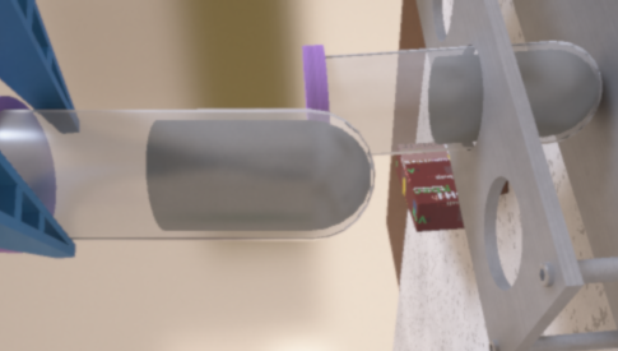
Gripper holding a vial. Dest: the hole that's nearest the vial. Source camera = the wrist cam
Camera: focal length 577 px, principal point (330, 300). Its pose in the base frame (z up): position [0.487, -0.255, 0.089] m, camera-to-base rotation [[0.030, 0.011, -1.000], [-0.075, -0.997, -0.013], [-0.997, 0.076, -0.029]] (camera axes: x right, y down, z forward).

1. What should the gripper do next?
Tilt the vial's tail end 4 degrees down in the image and 3 degrees toward the camera, pivoting on its tip. Shift the vial 15.3 mm down in the image and 16.9 mm away from the camera. Then guide it straight in.

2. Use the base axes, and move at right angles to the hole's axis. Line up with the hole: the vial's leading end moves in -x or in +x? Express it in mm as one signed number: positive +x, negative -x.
-18.8

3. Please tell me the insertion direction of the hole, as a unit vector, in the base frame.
[0.00, 0.00, -1.00]

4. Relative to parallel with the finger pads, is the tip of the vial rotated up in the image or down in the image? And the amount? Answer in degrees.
Down, 5 degrees

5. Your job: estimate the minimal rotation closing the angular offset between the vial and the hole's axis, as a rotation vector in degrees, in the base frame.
[4, 2, 0]
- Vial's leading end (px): (374, 176)
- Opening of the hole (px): (501, 234)
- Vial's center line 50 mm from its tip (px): (144, 176)
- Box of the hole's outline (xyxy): [484, 176, 521, 290]
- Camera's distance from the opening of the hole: 15.3 cm
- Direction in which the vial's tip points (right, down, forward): [1.00, 0.00, -0.01]
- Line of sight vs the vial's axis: 86 degrees
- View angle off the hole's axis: 72 degrees
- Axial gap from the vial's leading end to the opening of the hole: 33.2 mm
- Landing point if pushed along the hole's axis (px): (524, 166)
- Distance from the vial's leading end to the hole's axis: 22.8 mm
